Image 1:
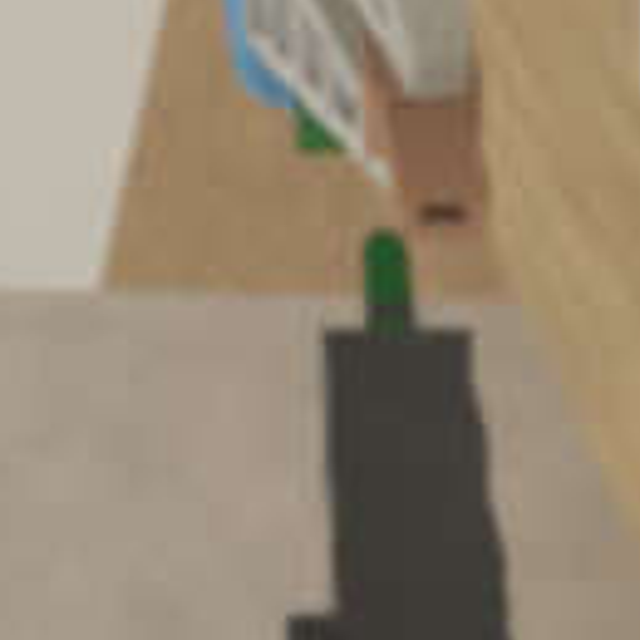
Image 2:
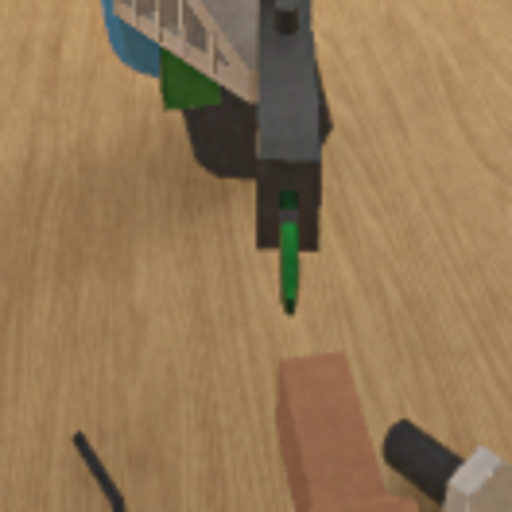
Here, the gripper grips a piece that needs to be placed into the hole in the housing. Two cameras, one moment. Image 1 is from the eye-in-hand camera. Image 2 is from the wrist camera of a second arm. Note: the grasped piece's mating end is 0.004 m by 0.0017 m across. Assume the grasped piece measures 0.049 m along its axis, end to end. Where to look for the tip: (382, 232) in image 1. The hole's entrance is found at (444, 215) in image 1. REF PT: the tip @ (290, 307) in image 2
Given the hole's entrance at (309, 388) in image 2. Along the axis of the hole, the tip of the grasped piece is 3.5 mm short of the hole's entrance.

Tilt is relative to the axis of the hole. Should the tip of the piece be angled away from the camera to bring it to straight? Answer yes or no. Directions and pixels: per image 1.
yes

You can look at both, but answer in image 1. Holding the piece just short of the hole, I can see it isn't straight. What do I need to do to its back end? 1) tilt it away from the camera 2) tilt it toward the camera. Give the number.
2

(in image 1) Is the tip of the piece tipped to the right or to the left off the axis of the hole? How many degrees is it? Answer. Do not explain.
Right, 2.4°

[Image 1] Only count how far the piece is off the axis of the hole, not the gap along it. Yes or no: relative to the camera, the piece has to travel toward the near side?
No

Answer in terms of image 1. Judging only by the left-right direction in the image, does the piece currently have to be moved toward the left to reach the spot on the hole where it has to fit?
No

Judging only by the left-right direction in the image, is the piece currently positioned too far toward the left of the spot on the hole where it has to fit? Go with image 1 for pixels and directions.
Yes
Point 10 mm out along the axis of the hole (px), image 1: (461, 299)
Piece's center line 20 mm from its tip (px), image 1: (404, 467)
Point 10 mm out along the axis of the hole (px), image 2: (284, 289)
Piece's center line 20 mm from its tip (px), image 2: (286, 138)
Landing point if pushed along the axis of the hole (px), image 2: (299, 342)
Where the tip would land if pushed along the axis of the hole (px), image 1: (378, 205)
